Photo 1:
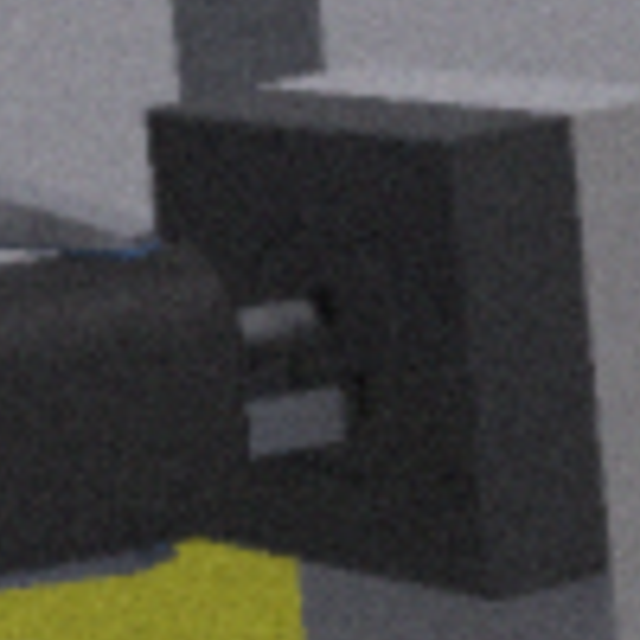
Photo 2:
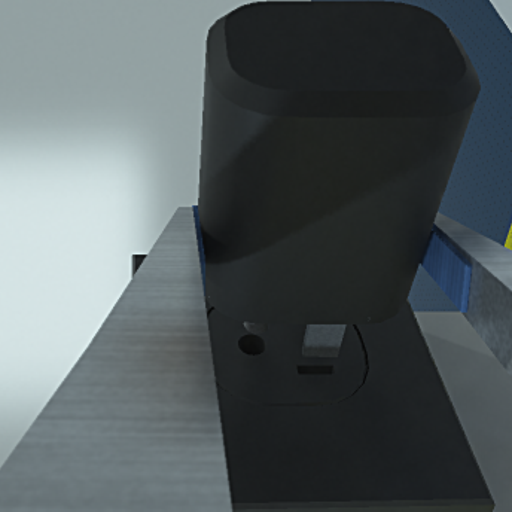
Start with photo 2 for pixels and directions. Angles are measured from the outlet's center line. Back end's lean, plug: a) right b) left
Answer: a
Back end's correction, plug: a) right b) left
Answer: b
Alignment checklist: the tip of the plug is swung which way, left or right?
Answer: left
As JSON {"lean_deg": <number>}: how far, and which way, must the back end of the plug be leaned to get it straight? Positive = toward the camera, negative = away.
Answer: {"lean_deg": -8}
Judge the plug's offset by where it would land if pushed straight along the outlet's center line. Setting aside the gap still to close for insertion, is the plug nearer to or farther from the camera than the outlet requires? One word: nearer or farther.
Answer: farther
